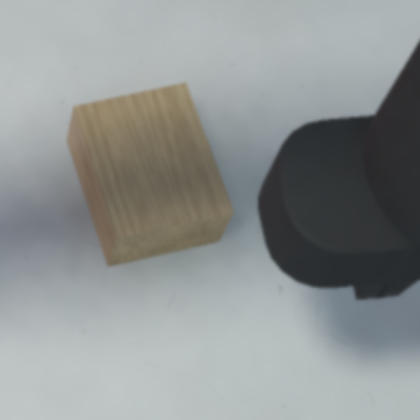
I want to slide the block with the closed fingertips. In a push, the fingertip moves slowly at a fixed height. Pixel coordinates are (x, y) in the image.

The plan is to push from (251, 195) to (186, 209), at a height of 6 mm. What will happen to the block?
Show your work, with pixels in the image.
In the image, it goes mostly left.
The center of mass is at (147, 174). Projected to the push's height, it's at (143, 184).
The push's line passes below the center of mass.
Pushing left, below the center of mass, turns it clockwise.
Answer: It slides, and turns clockwise by about 20° (seen from above).
